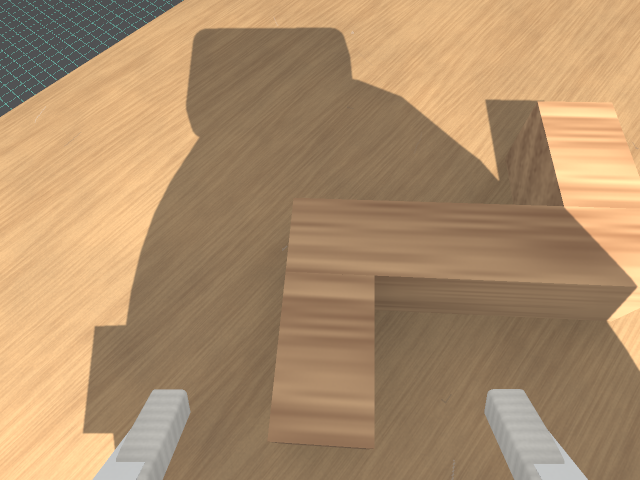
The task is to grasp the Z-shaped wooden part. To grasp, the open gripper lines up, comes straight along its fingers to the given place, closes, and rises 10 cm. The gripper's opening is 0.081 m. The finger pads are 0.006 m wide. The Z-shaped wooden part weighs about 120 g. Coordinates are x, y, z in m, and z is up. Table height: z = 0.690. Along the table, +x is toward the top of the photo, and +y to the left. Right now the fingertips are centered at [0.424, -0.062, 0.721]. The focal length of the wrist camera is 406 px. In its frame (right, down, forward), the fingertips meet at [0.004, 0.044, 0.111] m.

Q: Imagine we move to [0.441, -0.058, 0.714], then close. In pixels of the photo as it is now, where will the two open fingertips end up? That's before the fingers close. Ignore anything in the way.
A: [192, 345] and [454, 344]

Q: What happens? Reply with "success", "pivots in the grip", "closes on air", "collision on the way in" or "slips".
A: success

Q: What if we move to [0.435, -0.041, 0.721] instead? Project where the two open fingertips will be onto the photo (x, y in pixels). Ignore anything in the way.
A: [123, 360] and [403, 359]

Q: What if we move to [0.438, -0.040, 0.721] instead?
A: [123, 351] and [399, 350]
